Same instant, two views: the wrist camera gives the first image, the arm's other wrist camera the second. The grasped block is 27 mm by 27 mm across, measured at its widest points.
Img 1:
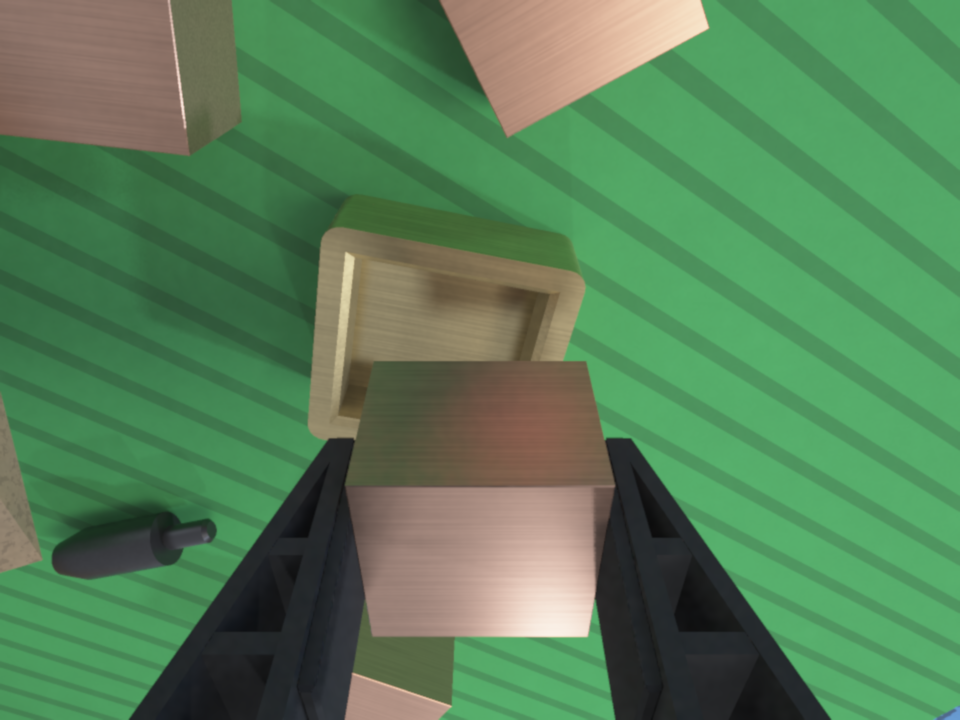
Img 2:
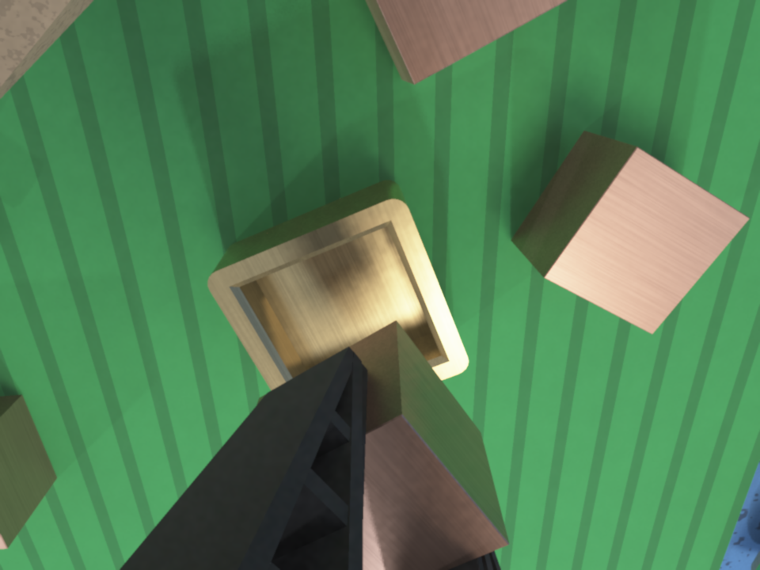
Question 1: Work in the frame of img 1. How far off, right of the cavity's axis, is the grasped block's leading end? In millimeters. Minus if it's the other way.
7.3

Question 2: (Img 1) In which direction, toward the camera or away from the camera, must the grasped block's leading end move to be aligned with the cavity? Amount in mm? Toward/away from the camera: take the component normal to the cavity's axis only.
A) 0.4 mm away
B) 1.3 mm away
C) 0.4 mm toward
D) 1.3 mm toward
B

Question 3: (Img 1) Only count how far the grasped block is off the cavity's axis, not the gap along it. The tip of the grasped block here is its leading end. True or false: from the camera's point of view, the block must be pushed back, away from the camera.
True

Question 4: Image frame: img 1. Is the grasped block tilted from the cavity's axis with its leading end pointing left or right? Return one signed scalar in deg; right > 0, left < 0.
-0.7

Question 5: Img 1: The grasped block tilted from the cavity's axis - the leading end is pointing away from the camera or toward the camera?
Toward

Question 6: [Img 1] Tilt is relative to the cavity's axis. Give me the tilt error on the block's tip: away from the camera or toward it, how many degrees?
Toward the camera, 3.7°

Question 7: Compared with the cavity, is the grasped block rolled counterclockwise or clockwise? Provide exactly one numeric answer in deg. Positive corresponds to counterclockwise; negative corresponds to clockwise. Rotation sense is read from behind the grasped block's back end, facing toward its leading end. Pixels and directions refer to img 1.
11.4

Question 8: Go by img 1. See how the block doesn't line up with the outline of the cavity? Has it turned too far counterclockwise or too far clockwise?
counterclockwise
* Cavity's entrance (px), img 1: (437, 362)
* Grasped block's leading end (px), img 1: (480, 438)
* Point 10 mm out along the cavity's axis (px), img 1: (432, 396)
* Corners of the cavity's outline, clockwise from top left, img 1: (353, 260), (550, 297), (507, 447), (336, 420)
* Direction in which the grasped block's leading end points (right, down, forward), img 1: [0.00, -0.58, 0.81]
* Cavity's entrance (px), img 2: (344, 325)
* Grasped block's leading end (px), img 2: (372, 415)
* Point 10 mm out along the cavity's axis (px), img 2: (344, 351)
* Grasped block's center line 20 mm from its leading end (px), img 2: (370, 516)
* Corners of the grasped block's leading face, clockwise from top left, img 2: (259, 397), (396, 319), (480, 431), (352, 493)
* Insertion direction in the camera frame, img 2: [-0.05, -0.41, 0.91]
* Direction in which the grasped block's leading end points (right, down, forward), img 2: [0.00, -0.45, 0.89]
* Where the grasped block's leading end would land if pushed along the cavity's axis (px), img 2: (368, 349)
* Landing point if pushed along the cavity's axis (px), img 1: (480, 358)
